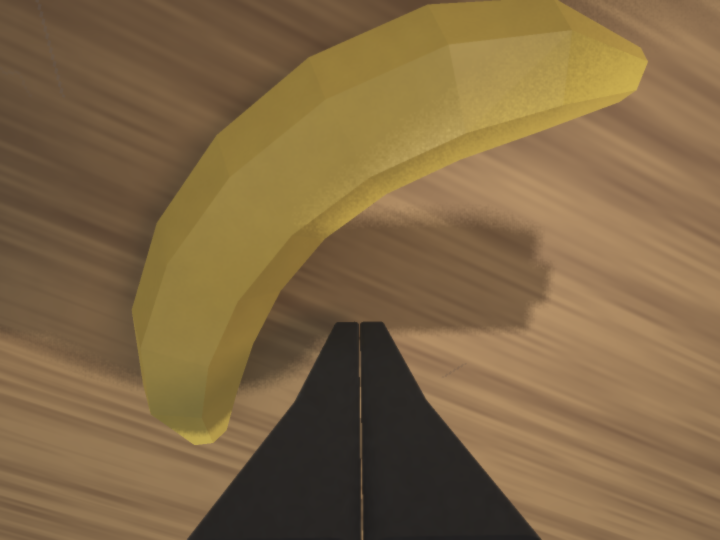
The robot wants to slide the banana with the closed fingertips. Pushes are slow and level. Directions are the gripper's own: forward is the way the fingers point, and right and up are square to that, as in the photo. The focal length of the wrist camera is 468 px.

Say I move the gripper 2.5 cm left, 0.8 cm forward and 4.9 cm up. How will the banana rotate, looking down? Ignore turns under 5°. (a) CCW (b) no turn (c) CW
c

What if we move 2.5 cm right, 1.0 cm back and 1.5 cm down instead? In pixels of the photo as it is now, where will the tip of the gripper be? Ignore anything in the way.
[463, 403]

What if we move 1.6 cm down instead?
[360, 377]
